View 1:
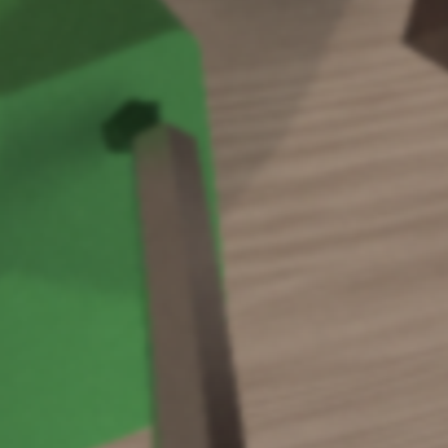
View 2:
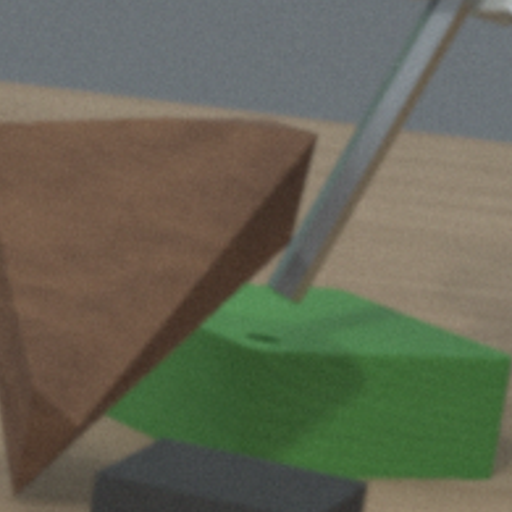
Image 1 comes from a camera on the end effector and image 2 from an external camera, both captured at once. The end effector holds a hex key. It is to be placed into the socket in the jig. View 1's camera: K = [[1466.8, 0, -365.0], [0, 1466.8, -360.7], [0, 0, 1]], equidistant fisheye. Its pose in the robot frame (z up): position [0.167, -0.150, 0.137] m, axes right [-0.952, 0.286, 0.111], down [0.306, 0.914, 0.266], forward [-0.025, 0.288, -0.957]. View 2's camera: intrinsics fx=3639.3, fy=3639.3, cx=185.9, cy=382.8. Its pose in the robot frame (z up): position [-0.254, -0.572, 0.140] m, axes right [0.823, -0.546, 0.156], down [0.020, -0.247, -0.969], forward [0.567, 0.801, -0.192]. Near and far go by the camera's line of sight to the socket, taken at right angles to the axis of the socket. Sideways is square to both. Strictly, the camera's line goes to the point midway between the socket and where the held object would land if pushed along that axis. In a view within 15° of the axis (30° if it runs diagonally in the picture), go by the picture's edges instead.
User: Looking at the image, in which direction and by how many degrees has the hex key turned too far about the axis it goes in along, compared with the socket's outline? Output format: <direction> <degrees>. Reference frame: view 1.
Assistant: clockwise 13
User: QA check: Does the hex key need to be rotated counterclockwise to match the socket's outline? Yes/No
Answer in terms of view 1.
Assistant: Yes
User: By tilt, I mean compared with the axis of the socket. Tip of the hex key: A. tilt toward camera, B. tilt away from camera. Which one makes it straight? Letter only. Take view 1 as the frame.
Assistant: A
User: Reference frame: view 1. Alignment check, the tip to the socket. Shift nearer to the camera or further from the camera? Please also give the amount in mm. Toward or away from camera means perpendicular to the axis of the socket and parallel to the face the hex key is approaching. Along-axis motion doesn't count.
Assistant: further, 3 mm
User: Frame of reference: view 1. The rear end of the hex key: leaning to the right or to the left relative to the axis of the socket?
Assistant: left
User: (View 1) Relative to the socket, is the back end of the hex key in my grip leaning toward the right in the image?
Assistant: No
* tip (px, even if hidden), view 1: (162, 150)
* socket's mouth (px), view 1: (132, 126)
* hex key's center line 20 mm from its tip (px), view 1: (178, 270)
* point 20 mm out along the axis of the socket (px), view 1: (215, 242)
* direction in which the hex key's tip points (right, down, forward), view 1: [0.25, -0.20, 0.95]
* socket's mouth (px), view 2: (263, 338)
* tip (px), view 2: (282, 295)
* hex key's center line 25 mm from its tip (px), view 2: (352, 175)
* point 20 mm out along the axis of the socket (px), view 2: (281, 230)
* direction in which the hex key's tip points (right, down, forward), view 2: [-0.50, 0.86, 0.12]
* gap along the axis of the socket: 9 mm
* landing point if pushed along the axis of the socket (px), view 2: (274, 342)
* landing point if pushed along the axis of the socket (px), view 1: (128, 103)
